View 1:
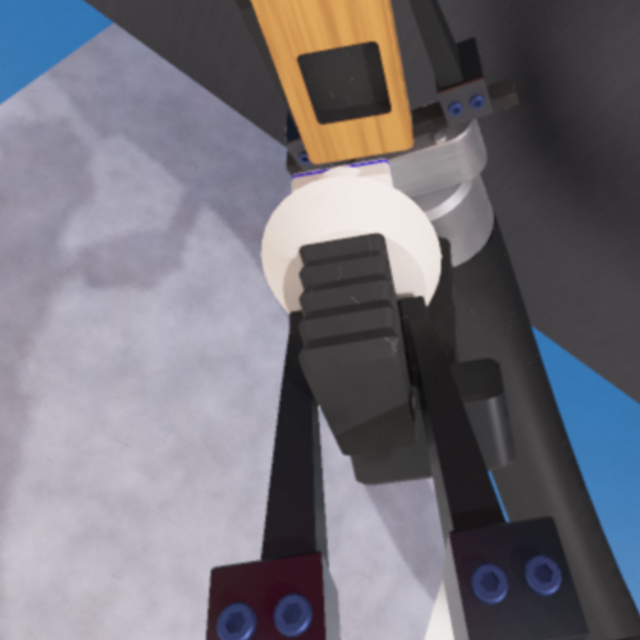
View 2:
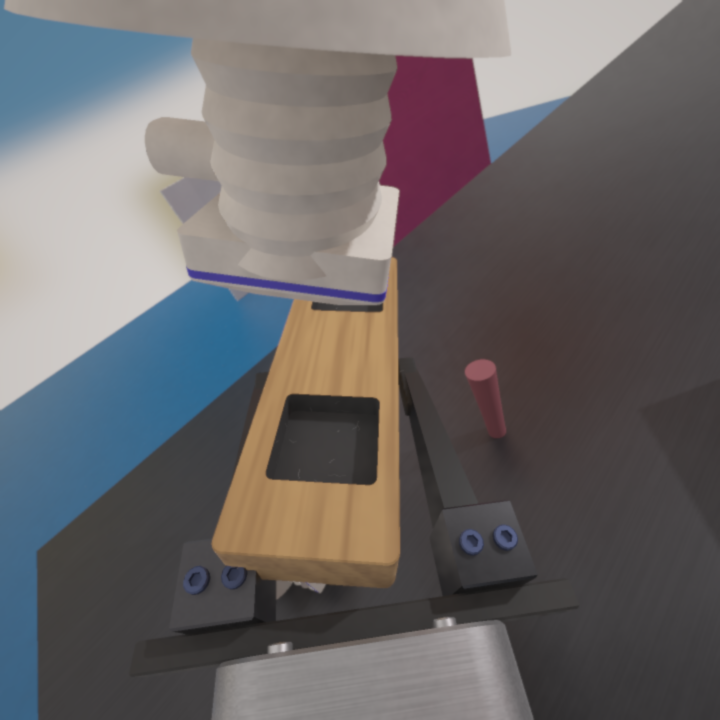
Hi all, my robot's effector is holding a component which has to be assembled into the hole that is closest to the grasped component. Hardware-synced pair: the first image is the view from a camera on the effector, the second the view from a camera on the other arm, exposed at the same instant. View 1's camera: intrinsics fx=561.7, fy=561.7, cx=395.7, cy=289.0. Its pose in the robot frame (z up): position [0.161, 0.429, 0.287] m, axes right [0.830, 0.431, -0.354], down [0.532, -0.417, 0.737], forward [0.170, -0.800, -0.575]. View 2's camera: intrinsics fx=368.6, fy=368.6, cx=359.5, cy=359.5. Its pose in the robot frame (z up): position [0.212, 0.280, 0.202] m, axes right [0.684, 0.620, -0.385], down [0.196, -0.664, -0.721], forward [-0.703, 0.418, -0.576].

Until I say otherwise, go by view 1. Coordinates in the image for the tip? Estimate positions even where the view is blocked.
[347, 192]
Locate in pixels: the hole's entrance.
[346, 85]
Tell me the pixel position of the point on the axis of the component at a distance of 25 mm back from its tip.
[353, 255]
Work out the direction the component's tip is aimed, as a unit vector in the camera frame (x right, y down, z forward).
[-0.11, -0.76, 0.65]
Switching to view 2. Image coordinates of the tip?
[306, 275]
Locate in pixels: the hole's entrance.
[327, 434]
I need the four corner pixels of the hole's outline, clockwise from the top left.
[287, 393], [380, 397], [377, 485], [263, 479]
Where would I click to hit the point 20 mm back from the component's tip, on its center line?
[303, 133]
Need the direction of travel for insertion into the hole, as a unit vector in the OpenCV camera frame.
[0.01, 0.72, 0.69]
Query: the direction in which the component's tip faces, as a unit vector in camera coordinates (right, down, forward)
[-0.08, 0.73, 0.68]
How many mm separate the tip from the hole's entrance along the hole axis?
48.9 mm
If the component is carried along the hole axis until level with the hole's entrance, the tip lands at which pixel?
[327, 445]
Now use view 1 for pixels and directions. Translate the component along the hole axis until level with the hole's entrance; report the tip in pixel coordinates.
[350, 93]
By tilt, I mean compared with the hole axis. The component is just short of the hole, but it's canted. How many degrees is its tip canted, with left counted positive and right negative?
+4.3°
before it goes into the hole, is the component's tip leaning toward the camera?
no
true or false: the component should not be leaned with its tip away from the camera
true
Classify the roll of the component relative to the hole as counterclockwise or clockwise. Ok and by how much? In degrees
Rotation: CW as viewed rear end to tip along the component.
2.9 deg clockwise
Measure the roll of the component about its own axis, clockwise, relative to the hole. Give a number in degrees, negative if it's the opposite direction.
2.9
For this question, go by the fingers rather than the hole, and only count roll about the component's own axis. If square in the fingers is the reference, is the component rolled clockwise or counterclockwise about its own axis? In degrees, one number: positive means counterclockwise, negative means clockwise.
5.8
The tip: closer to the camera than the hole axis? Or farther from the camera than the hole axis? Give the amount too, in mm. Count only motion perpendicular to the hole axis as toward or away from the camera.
3.0 mm farther
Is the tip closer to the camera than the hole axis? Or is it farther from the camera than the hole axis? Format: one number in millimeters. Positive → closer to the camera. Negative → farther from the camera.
-3.0
